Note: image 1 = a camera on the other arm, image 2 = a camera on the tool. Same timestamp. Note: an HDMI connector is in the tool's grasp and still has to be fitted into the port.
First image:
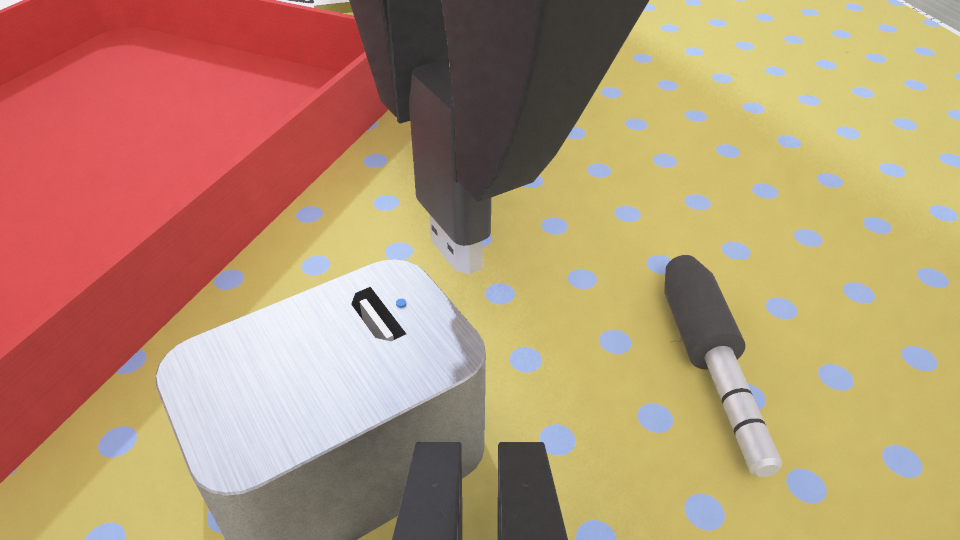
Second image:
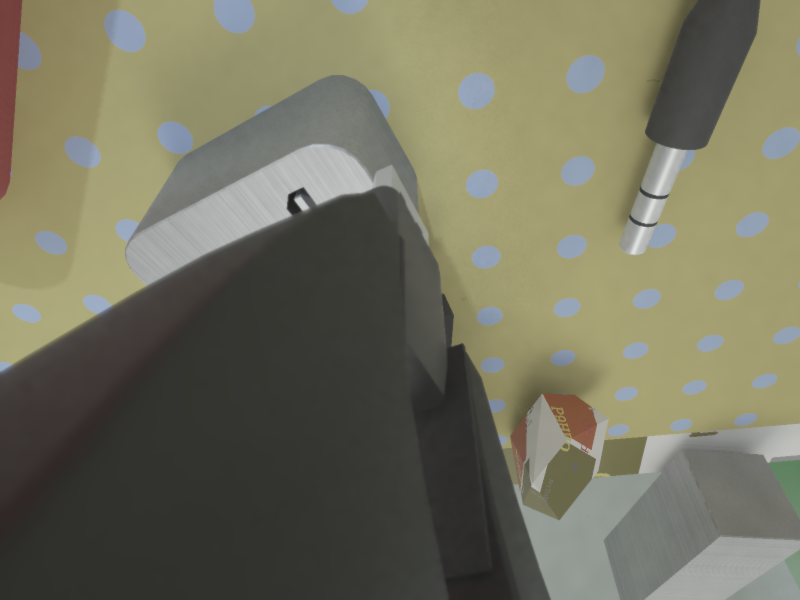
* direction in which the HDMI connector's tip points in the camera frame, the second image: [0.00, -0.68, 0.73]
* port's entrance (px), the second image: [314, 224]
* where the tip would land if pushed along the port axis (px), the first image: [454, 278]
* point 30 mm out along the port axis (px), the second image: [289, 345]
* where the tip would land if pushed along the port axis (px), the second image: [398, 182]
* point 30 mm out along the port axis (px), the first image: [356, 184]
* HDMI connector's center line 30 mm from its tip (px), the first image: [449, 113]
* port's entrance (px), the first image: [375, 315]
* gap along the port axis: 6.9 mm
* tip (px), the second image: [398, 204]
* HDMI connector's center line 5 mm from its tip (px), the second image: [398, 222]
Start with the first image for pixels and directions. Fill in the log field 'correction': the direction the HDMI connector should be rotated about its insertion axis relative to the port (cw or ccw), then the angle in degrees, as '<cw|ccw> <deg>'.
ccw 2
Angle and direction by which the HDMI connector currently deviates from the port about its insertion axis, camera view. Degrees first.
2° clockwise
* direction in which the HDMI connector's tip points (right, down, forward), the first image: [0.00, 0.73, 0.68]
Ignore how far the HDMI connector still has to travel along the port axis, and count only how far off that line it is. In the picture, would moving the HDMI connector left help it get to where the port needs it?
Yes
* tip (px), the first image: [453, 252]
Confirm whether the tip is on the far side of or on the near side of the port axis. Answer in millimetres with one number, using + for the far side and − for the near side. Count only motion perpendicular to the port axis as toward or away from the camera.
8.1
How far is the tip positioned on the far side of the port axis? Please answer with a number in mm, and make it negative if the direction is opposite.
8.1
